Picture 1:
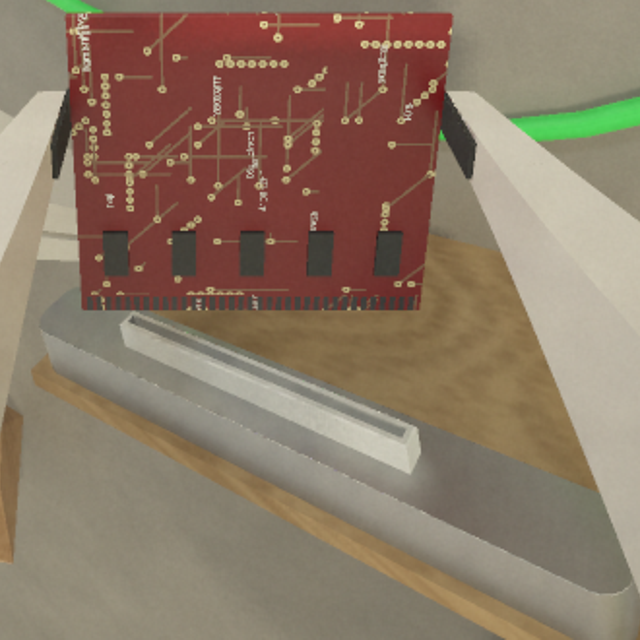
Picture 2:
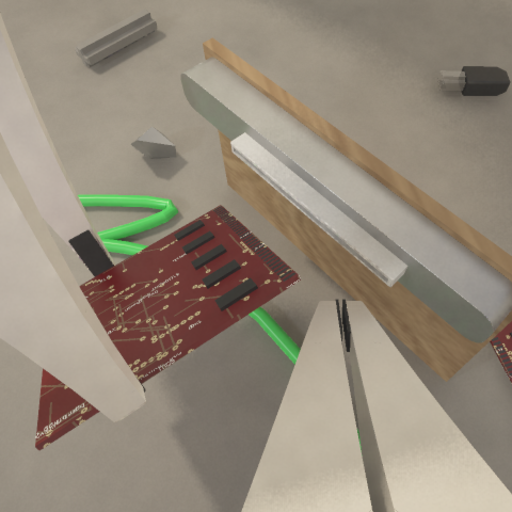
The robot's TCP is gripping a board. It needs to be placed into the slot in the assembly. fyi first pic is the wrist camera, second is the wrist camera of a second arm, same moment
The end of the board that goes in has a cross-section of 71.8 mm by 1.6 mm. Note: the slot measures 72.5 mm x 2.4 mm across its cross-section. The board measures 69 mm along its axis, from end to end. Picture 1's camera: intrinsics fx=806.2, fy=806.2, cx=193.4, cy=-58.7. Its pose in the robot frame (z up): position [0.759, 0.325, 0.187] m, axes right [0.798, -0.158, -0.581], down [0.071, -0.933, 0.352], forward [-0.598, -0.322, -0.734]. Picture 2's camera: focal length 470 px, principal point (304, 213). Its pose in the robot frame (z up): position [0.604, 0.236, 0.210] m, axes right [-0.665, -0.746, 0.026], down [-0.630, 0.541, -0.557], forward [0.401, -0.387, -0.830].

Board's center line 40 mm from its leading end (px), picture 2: (138, 303)
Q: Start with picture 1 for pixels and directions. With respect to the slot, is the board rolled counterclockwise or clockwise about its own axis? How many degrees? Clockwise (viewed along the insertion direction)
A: Counterclockwise, 36°
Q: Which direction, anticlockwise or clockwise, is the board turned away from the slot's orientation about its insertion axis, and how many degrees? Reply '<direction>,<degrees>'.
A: anticlockwise,36
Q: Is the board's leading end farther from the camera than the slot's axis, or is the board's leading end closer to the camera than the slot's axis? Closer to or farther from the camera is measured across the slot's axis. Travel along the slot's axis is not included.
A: Closer
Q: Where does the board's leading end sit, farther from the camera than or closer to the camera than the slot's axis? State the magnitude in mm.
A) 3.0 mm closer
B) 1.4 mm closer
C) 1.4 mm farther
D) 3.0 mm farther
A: A
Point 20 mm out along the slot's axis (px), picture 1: (234, 296)
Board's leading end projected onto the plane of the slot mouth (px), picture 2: (295, 201)
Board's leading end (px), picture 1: (250, 308)
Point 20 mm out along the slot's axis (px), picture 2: (258, 245)
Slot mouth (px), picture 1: (250, 368)
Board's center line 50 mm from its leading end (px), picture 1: (256, 102)
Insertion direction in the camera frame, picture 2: [0.71, -0.57, 0.41]
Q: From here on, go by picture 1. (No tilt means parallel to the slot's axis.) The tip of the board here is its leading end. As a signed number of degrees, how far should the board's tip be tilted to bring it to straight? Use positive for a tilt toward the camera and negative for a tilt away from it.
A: +3°
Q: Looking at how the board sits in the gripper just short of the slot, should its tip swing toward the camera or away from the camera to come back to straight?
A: Its tip should swing 3° toward the camera.
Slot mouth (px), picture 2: (303, 209)
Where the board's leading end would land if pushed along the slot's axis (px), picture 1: (265, 376)
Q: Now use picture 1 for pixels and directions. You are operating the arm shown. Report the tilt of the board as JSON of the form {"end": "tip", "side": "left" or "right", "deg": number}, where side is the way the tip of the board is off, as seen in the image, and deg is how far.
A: {"end": "tip", "side": "left", "deg": 11}
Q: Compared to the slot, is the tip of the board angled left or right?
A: Left.
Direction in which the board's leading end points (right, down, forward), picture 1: [0.00, 0.94, 0.33]
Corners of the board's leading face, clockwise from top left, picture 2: (222, 205), (296, 272), (299, 277), (223, 208)
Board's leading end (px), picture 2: (253, 234)
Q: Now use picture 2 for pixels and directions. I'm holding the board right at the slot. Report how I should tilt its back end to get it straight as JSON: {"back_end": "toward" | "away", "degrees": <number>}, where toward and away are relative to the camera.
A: {"back_end": "toward", "degrees": 9}
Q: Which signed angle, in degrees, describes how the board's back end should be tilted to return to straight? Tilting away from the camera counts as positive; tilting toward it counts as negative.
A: -9°
